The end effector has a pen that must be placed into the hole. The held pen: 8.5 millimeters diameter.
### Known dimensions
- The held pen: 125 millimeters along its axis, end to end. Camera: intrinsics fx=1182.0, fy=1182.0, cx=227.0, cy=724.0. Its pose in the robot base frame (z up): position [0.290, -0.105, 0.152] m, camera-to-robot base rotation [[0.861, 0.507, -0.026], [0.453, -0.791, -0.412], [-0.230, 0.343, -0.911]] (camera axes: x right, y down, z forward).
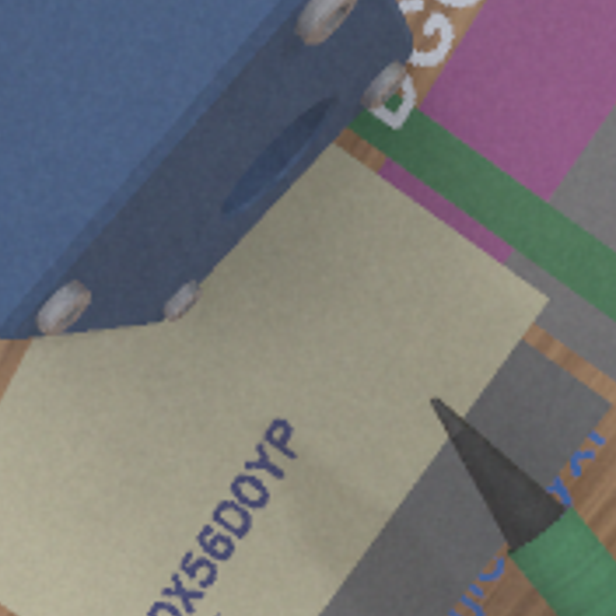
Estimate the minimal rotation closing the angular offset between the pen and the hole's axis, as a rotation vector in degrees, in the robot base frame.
[0, 0, 2]
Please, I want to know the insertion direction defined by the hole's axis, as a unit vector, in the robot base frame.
[-0.95, 0.32, 0.00]
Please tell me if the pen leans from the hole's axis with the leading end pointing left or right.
Right
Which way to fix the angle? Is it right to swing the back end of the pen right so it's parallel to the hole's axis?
Yes
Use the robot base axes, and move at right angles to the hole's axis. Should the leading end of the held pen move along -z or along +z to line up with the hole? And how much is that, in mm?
1.9 mm -z
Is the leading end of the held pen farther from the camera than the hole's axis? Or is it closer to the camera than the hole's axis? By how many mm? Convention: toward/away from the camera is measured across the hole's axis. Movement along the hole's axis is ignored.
1.6 mm closer
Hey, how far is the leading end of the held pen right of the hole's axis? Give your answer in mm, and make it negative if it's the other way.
-3.8
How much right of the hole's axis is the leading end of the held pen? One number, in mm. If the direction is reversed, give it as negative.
-3.8
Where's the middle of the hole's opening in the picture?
(277, 160)
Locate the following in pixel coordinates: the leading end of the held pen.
(432, 398)
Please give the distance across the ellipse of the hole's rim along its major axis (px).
158
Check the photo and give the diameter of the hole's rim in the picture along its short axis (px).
30
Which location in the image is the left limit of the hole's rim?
(224, 217)
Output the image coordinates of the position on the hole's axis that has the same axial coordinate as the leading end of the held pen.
(460, 373)
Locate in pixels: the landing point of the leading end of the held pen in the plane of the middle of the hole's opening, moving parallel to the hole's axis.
(249, 186)
